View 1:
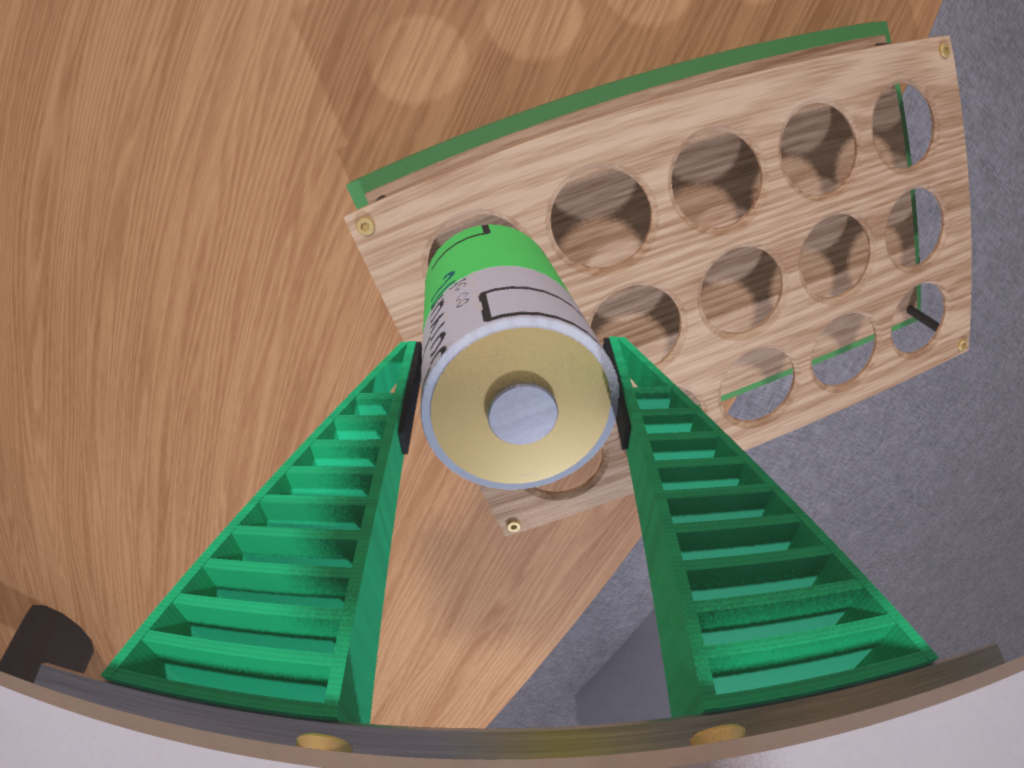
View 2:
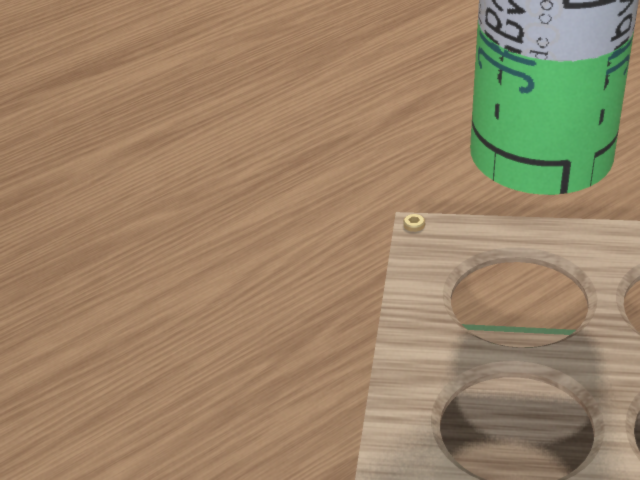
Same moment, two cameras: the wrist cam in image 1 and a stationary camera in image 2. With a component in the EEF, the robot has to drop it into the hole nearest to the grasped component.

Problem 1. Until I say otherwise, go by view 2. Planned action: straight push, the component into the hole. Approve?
No. Swing the component's tail end 2° to the left, pivoting on its tip. Shift the component 3.3 mm to the left and 5.6 mm toward the viewer. Then push it straight in.
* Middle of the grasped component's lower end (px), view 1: x=489, y=286
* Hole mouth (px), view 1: x=480, y=266
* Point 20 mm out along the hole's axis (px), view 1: x=482, y=285
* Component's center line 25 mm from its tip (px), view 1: x=499, y=324
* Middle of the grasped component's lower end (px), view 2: x=541, y=152
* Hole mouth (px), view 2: x=519, y=295
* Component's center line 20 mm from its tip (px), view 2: x=549, y=79
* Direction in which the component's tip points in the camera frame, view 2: [0.03, 0.76, 0.64]
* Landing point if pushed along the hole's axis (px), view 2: x=533, y=281
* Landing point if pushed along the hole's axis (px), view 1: x=483, y=247
